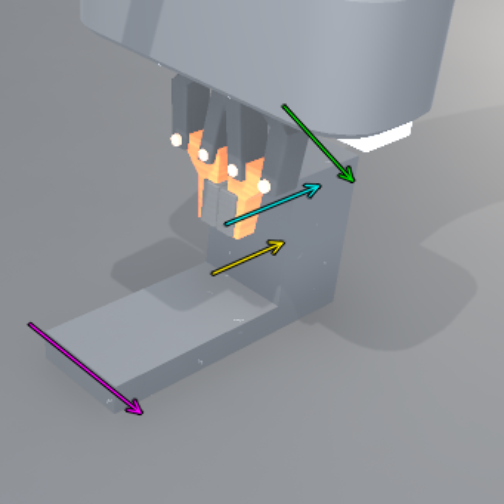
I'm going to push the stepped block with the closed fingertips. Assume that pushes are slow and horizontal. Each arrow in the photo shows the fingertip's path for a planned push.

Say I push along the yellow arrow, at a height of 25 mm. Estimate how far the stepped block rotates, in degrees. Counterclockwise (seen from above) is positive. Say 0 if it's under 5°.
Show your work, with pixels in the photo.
The push goes from (213, 273) to (282, 242).
In the photo, it goes mostly right.
The center of mass is at (245, 254). Projected to the push's height, it's at (244, 258).
The push's line passes through the center of mass.
Pushing right, through the center of mass, slides it with almost no turn.
Answer: 0
